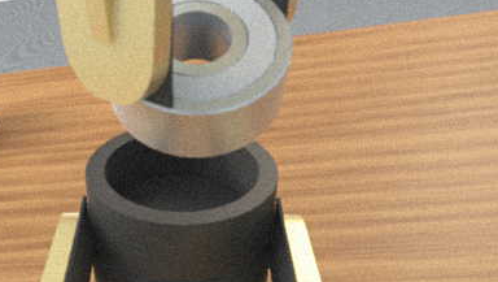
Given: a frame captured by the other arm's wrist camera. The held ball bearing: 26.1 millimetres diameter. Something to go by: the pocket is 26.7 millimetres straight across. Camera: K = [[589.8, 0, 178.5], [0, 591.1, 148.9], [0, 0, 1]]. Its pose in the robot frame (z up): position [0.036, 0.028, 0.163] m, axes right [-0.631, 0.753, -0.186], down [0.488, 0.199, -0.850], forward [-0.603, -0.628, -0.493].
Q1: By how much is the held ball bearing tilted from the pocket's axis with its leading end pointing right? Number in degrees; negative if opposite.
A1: 1
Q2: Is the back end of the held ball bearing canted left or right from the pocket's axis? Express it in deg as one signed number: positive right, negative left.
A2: -1
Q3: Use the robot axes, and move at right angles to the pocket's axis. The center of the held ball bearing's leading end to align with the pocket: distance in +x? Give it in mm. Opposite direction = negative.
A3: -2.5
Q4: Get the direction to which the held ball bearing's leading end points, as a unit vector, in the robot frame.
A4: [-0.25, -0.40, -0.88]
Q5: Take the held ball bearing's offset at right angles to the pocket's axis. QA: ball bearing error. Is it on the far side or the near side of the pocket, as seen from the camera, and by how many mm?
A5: Near side, 4.9 mm
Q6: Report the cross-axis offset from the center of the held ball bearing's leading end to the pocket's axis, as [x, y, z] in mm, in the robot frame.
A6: [-2.5, -4.7, 0.3]
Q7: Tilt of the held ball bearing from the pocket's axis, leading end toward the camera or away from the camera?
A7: Away
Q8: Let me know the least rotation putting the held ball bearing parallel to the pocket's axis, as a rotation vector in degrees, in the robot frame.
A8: [16, -21, 5]
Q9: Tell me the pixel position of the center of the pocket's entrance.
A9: (181, 166)
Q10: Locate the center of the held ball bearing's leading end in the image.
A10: (196, 84)
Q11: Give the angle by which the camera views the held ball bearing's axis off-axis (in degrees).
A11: 40 degrees
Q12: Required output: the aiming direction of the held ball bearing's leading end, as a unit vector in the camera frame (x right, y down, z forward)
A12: [0.02, 0.55, 0.84]
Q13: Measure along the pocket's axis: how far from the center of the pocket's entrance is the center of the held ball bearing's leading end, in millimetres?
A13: 17.5 mm
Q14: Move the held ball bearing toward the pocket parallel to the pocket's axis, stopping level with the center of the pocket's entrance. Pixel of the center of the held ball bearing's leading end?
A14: (194, 182)
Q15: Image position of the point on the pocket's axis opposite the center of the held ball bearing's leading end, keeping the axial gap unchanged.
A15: (182, 71)
